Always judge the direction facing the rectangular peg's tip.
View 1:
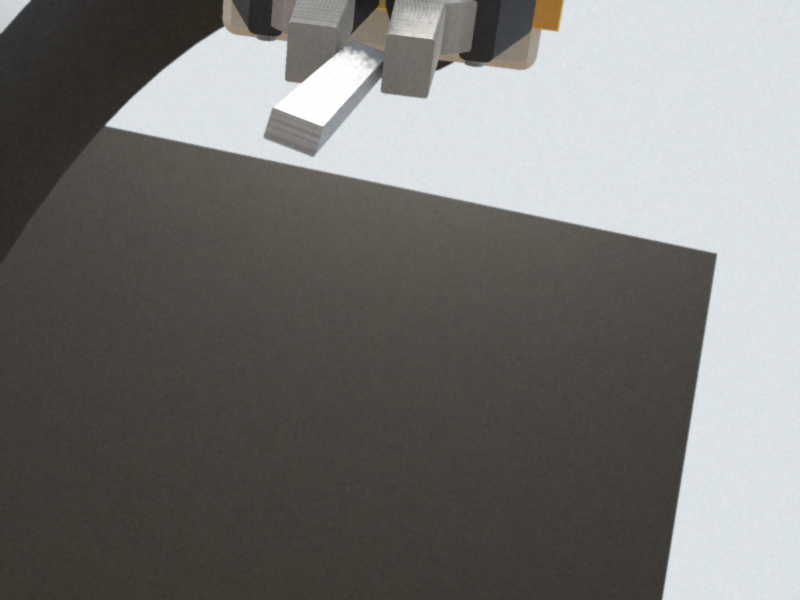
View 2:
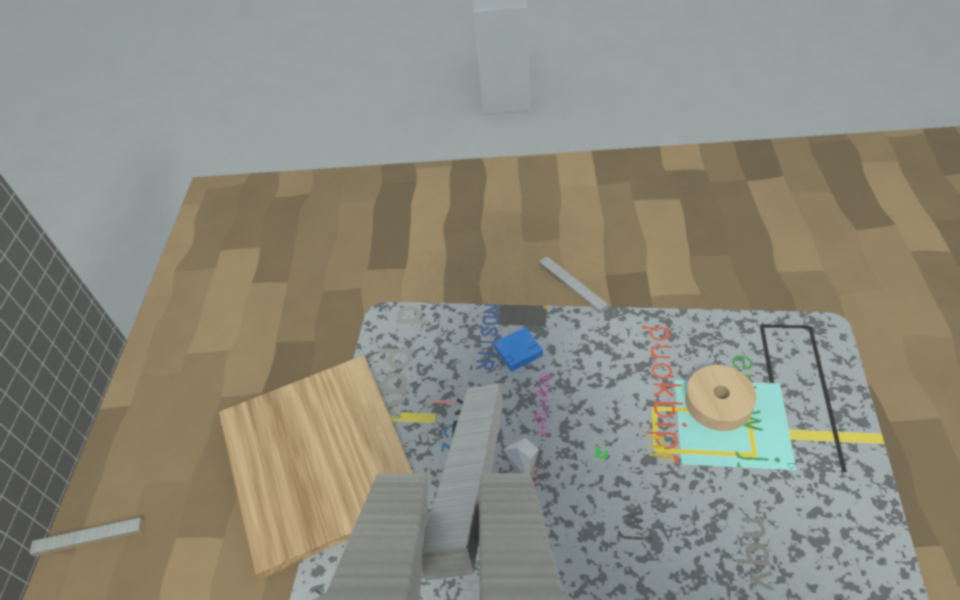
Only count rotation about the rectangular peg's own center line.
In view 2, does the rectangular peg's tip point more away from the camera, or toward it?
Away
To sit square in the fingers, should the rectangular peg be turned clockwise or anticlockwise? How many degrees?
13° anticlockwise
